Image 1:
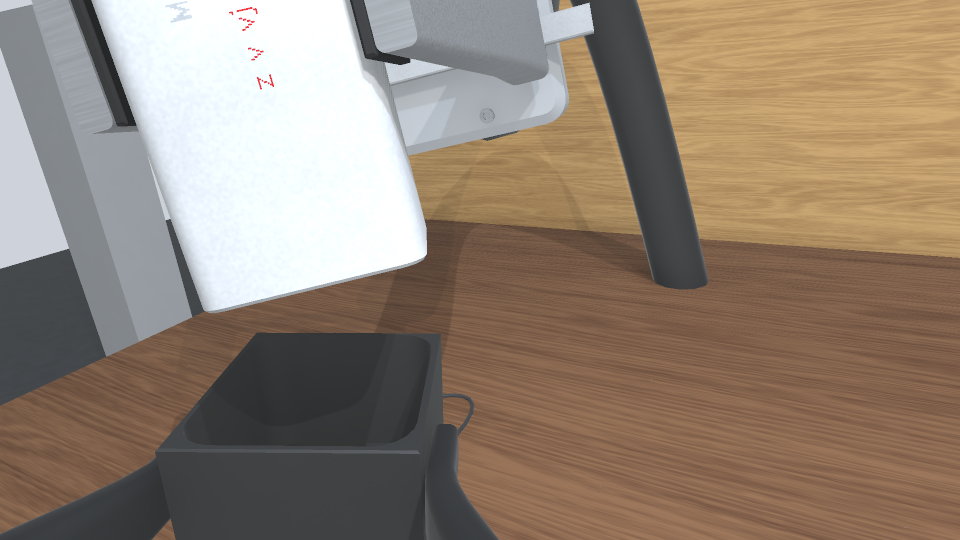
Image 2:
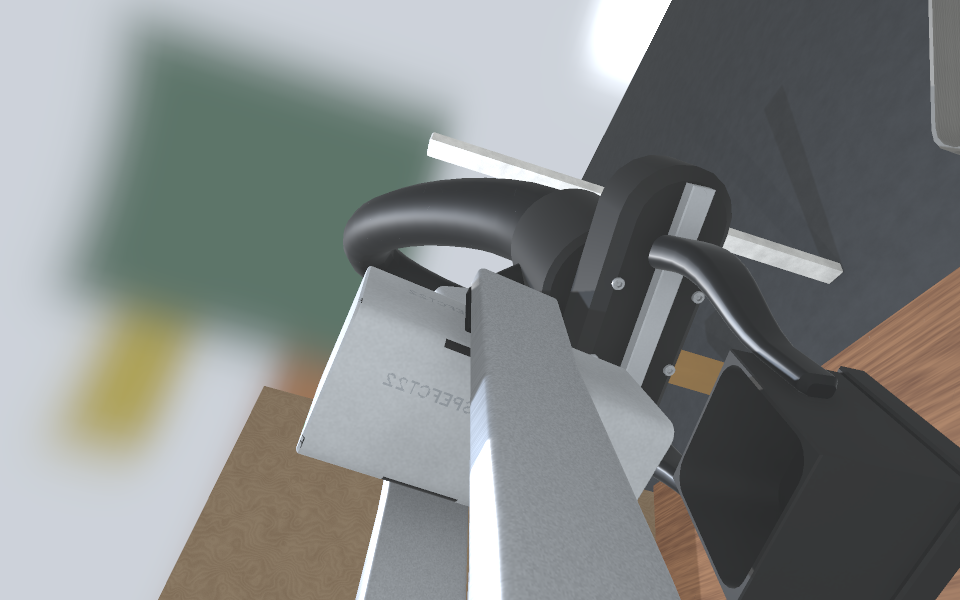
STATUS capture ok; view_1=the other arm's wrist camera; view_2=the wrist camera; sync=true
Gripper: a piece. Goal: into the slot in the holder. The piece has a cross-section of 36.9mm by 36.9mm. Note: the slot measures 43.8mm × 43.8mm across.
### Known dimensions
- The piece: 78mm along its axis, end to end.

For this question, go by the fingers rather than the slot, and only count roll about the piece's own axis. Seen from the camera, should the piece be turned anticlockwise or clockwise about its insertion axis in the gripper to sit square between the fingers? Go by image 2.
Clockwise

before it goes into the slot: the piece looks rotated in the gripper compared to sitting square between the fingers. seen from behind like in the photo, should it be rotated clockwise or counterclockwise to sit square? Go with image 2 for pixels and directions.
clockwise

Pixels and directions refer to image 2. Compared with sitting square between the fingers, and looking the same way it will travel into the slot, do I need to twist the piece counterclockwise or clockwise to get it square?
clockwise

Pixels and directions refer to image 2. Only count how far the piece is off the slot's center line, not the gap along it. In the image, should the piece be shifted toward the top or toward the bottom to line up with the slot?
Toward the top

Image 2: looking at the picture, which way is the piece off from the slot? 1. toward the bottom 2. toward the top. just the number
1

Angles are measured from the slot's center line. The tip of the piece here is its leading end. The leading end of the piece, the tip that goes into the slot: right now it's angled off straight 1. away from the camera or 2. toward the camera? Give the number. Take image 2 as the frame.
1

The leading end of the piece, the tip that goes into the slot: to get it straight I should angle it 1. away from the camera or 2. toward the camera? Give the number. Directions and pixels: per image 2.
2

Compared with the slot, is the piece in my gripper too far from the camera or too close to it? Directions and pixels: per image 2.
It's too far from the camera.

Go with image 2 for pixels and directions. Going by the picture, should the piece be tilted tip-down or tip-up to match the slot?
tip-up

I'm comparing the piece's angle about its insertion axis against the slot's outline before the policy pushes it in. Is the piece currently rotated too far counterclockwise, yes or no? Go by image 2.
Yes.
